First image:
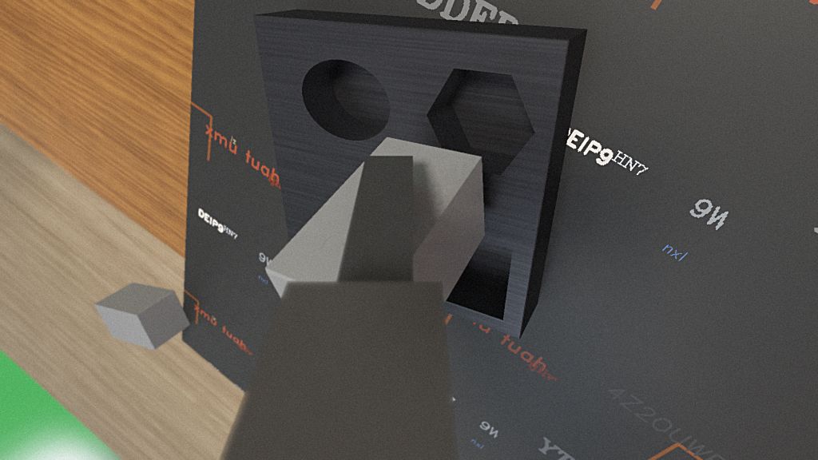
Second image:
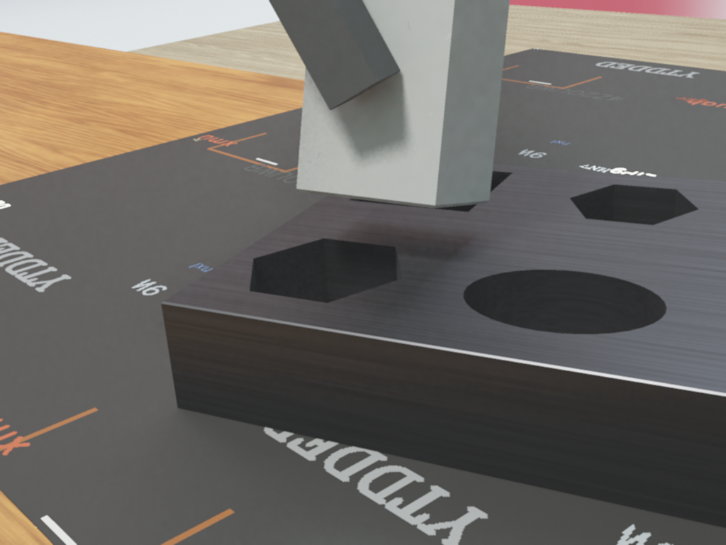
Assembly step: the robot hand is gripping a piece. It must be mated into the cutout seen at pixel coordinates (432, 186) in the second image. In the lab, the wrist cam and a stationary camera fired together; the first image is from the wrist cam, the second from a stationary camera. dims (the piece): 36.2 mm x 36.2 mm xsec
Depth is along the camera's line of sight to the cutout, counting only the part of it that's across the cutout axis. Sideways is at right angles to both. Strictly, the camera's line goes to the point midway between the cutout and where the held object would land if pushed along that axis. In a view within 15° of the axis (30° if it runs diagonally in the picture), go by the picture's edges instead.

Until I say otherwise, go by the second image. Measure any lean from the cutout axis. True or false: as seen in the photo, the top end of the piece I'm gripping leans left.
False

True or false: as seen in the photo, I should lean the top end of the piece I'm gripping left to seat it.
True

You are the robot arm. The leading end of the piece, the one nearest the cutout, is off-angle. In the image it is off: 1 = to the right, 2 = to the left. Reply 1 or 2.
2

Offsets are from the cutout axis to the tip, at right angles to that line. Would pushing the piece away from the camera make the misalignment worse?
No

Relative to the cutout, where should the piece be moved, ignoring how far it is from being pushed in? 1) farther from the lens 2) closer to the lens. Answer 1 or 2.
1

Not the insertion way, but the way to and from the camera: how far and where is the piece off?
43 mm too close to the camera

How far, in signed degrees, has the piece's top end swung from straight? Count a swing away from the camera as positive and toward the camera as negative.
+15°

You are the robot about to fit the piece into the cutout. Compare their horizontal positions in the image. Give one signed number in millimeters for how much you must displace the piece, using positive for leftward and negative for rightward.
-10 mm
